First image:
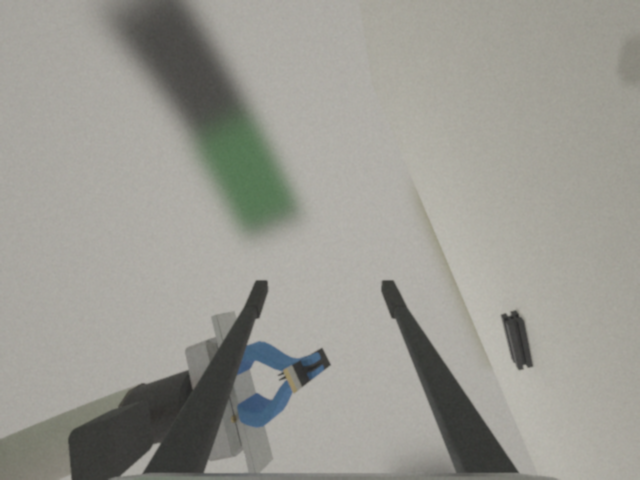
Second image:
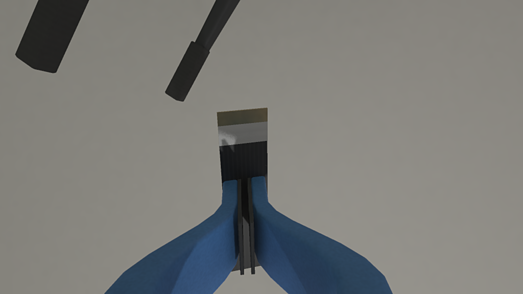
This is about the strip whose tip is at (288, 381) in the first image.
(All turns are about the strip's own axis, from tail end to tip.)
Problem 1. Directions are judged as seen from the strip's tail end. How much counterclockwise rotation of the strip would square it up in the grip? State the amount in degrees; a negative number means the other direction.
10
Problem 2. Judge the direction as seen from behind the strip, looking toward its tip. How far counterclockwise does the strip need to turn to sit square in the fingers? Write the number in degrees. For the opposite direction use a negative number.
10
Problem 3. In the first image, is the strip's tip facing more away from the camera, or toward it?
Toward
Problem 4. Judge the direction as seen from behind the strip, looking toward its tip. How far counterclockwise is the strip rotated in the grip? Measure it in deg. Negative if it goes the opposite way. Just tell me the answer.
-10
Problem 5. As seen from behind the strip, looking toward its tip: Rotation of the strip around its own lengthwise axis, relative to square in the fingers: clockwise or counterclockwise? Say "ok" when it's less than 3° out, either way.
Clockwise
